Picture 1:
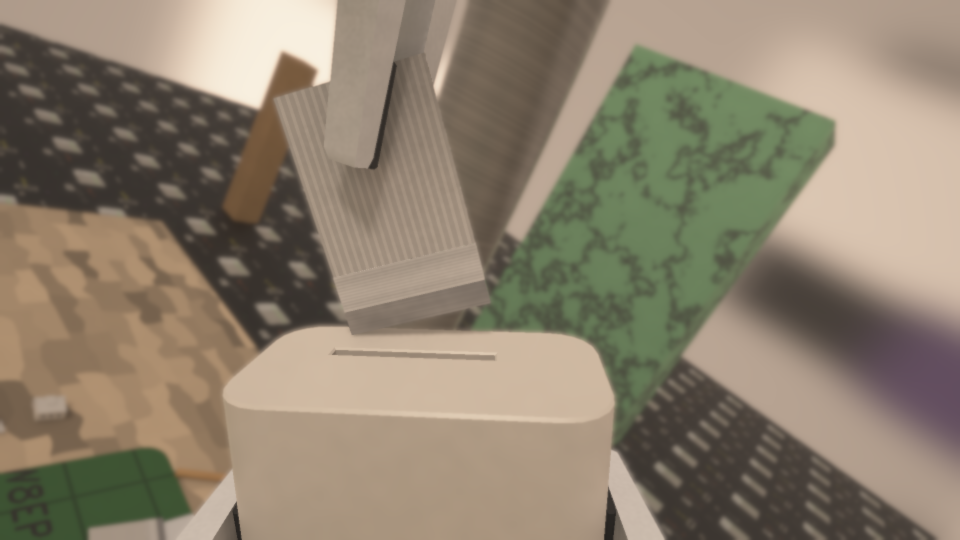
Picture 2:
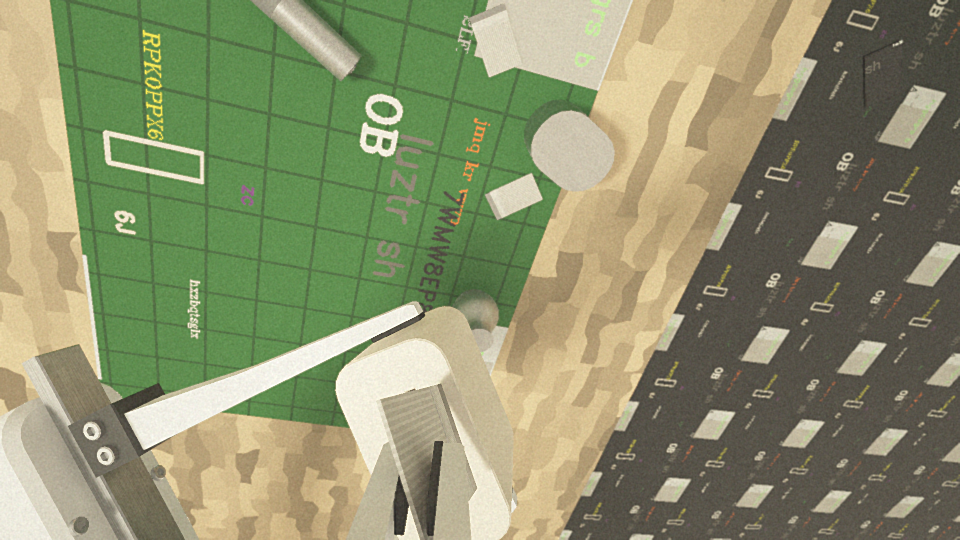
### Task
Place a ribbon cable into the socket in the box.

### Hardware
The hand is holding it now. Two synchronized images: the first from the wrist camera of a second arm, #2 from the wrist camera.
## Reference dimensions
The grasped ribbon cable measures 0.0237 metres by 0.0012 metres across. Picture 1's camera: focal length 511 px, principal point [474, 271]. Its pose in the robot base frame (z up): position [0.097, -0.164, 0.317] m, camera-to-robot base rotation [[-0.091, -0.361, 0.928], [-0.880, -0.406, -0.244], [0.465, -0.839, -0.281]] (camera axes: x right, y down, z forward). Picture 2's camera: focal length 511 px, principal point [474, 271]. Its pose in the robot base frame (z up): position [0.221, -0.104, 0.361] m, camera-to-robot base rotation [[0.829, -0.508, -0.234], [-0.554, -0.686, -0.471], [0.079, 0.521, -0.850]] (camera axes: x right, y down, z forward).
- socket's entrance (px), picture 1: [413, 353]
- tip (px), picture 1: [420, 318]
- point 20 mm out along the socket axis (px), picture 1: [409, 223]
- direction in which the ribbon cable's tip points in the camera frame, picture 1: [0.25, 0.94, 0.22]
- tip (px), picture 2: [456, 435]
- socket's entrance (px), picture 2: [431, 439]
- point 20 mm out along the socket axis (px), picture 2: [413, 483]
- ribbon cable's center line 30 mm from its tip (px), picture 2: [418, 464]
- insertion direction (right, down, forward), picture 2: [0.09, -0.09, 0.99]
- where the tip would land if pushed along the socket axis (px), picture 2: [458, 429]
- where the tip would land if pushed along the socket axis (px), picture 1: [421, 336]
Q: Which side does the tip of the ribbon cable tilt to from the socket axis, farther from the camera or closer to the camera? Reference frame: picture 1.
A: closer
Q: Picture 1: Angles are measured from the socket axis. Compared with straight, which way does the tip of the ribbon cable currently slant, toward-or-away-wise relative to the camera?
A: Toward the camera
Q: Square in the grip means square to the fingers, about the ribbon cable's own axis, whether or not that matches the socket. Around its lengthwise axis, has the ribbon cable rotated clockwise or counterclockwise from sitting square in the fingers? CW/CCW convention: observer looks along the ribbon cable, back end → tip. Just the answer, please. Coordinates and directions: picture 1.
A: counterclockwise
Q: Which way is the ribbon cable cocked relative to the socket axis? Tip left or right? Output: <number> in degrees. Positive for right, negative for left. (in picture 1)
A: +15
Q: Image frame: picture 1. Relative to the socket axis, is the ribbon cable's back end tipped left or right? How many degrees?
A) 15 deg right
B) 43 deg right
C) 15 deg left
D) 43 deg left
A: C
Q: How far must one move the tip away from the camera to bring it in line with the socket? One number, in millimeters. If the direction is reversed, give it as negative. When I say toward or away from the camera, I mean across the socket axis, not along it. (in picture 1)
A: -7
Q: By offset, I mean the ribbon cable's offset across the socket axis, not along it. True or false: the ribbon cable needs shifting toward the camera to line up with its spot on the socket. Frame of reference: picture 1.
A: True
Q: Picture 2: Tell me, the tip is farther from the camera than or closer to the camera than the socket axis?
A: closer
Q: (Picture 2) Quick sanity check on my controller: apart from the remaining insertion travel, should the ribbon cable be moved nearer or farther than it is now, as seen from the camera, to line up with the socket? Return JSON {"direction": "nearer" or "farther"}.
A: {"direction": "farther"}
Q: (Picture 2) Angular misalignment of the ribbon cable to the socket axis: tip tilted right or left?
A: right
